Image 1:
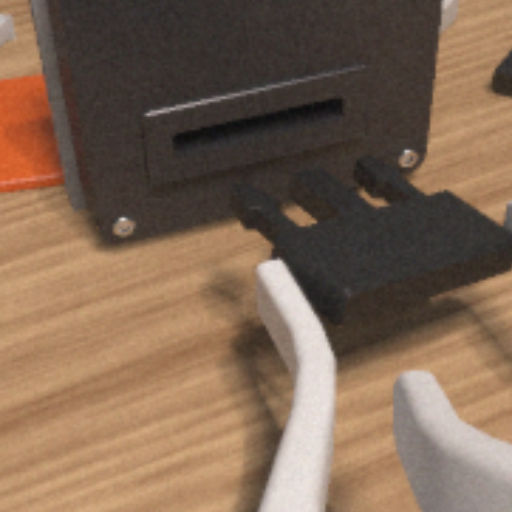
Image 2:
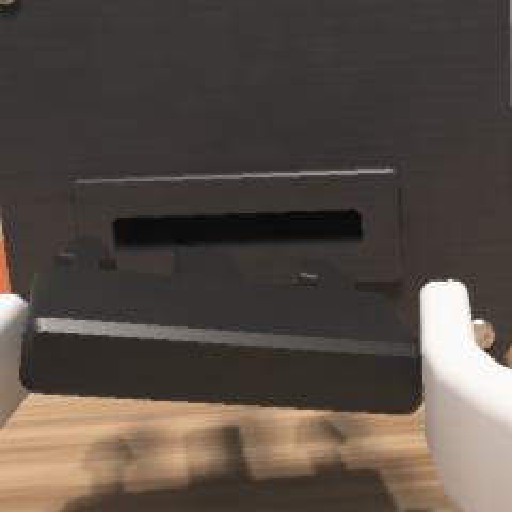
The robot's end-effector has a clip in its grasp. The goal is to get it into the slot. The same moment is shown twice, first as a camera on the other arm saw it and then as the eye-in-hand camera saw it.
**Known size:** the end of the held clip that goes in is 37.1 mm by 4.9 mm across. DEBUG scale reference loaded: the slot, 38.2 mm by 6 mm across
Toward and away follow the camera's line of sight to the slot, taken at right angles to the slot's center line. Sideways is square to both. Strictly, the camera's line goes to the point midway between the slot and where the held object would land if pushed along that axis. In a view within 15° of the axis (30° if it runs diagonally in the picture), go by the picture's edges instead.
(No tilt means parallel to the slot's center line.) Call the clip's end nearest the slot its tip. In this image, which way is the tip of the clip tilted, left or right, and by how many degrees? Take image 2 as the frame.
Left, 13 degrees
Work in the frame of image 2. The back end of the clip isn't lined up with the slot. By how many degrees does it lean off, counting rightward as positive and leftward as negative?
+13°
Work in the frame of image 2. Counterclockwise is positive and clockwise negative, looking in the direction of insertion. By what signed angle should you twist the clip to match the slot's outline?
+12°
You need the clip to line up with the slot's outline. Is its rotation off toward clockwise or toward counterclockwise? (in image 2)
It's off toward clockwise.
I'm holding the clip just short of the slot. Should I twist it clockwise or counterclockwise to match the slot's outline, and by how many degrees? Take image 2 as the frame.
Counterclockwise, 12 degrees.
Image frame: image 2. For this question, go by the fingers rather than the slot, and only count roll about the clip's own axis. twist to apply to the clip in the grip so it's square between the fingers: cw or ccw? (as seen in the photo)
ccw
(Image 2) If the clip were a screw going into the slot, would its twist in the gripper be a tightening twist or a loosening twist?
It would be a tightening twist of 12 degrees.
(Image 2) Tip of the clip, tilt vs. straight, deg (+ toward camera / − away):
-8°
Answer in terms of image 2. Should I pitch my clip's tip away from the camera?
No.
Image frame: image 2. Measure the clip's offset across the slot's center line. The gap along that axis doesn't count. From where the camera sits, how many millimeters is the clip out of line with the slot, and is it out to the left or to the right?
2 mm, to the left
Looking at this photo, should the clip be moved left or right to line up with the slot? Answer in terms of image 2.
It should be moved right.
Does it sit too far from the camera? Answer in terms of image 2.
No.
